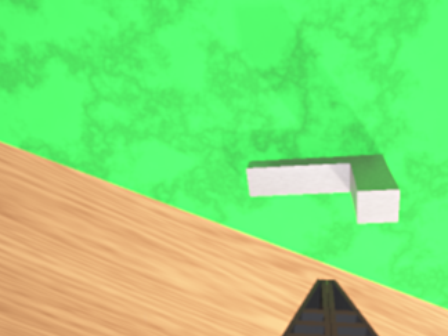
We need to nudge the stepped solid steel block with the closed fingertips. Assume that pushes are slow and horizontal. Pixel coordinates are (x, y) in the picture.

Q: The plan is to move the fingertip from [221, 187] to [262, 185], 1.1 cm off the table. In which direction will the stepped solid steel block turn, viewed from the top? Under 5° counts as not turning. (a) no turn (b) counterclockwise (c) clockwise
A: a
